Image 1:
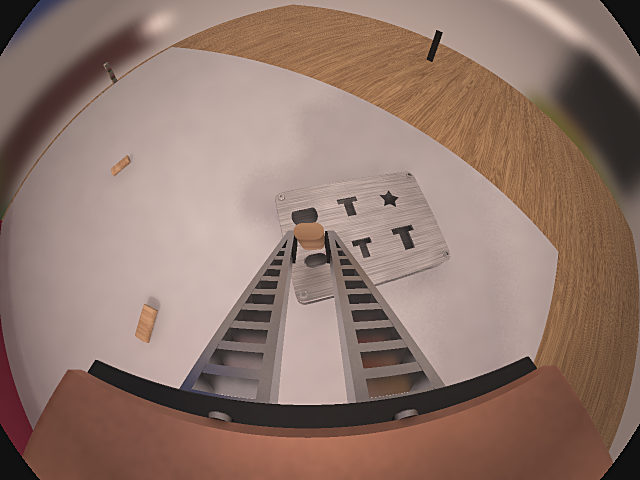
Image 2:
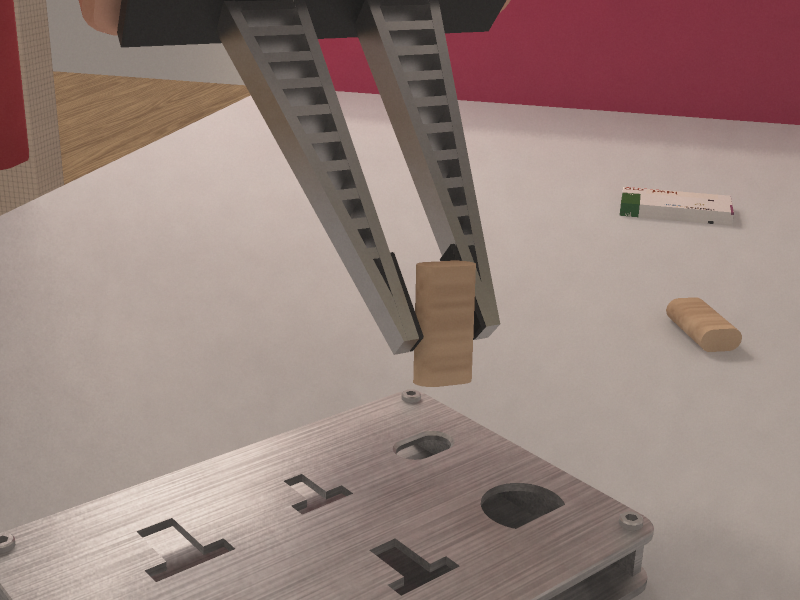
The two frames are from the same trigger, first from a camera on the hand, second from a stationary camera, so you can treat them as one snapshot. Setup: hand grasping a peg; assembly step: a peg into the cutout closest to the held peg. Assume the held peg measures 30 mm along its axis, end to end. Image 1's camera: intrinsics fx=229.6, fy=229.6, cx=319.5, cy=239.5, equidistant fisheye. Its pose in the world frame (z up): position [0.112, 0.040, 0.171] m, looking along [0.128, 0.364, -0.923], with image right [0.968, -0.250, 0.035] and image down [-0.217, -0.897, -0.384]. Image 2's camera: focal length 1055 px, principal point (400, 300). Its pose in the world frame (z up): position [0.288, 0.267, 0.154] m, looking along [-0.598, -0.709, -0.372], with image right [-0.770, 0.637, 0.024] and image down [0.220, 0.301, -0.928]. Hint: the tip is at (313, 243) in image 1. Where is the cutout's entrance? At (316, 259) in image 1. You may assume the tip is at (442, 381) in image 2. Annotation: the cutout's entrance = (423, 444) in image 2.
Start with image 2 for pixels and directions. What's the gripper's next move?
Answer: Tilt the peg's tail end 11 degrees toward the viewer, pivoting on its tip. Twist it 14 degrees anticlockwise, as seen from its tail end. Shift the peg 4.1 mm to the left and 2.8 mm away from the viewer. Then slide it straight in.
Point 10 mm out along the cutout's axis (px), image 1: (316, 254)
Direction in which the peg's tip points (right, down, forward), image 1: [0.05, 0.21, 0.98]
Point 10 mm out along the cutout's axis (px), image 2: (425, 410)
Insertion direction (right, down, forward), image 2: [-0.02, 0.93, 0.37]
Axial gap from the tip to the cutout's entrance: 20.1 mm
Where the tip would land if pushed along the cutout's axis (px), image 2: (439, 451)
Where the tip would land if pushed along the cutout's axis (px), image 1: (312, 253)
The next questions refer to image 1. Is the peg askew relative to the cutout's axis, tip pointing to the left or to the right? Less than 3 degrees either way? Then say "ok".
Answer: Right
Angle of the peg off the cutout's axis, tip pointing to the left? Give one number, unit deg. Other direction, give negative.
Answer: -4
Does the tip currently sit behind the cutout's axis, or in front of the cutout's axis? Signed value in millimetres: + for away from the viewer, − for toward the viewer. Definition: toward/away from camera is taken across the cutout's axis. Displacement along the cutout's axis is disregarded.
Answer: 4.4
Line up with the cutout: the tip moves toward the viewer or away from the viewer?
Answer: Toward
